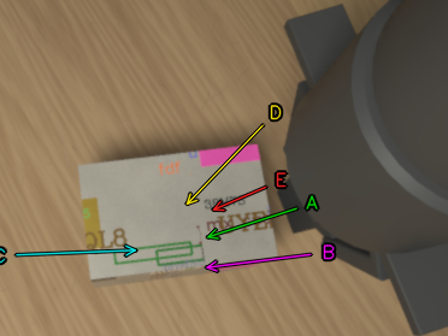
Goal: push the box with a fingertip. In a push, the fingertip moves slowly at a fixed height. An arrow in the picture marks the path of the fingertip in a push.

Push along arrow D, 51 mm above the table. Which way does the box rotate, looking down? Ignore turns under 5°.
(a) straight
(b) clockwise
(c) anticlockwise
b
